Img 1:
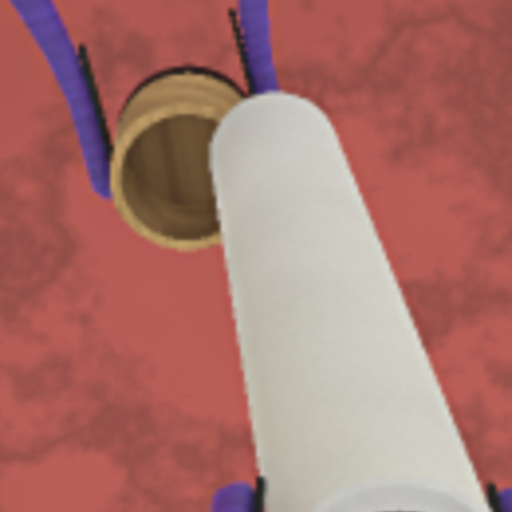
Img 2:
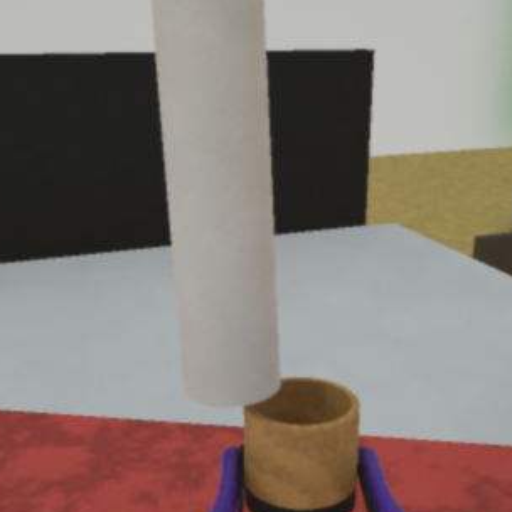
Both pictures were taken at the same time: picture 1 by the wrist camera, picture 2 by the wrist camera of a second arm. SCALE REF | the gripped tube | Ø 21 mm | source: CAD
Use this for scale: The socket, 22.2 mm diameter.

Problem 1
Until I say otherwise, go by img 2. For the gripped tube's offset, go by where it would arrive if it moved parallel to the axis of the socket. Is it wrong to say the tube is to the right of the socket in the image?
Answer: Yes

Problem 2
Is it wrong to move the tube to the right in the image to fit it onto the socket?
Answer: No

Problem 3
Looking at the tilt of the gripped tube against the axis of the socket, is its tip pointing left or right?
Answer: right

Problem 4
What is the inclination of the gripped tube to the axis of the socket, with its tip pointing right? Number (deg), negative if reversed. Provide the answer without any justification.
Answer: 2.7

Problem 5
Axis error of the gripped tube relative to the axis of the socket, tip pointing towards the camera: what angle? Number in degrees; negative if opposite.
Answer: 0.7

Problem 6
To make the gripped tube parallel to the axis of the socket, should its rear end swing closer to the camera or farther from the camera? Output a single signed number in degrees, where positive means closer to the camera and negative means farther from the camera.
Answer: 0.7

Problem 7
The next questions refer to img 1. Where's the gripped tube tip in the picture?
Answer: (274, 154)

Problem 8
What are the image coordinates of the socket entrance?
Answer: (186, 178)

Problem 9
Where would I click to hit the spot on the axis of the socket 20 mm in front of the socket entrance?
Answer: (185, 219)

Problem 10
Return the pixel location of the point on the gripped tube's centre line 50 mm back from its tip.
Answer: (306, 269)

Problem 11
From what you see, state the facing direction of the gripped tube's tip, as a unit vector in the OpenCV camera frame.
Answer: [-0.06, -0.26, 0.96]

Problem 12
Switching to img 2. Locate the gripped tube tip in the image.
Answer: (232, 385)

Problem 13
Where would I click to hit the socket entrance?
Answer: (301, 400)

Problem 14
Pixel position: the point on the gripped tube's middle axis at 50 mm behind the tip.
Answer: (217, 153)

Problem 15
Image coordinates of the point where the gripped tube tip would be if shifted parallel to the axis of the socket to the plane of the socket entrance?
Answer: (232, 405)

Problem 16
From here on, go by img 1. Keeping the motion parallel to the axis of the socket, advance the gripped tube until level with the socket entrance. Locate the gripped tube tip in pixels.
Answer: (273, 145)

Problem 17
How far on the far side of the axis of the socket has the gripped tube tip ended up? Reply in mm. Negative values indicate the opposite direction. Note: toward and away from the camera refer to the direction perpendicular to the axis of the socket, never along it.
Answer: -5

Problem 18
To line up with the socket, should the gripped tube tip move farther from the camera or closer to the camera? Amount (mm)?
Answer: farther, 5 mm
